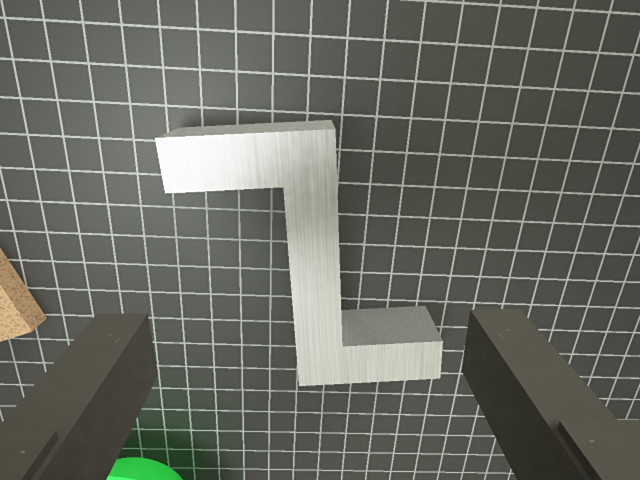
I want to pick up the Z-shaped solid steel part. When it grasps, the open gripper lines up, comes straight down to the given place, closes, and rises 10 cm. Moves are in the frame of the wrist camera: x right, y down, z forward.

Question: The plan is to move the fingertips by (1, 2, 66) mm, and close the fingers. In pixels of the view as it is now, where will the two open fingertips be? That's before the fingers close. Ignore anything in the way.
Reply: (220, 309) and (414, 307)

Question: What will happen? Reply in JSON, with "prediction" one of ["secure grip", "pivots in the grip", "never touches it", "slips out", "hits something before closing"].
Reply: {"prediction": "never touches it"}

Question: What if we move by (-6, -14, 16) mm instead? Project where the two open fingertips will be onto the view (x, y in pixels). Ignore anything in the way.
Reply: (154, 283) and (425, 281)

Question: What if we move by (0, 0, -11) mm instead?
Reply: (136, 354) and (480, 349)

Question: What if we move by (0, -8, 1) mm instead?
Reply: (155, 311) and (463, 307)

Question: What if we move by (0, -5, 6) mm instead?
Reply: (163, 320) and (457, 316)

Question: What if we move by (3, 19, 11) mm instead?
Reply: (178, 401) and (461, 396)
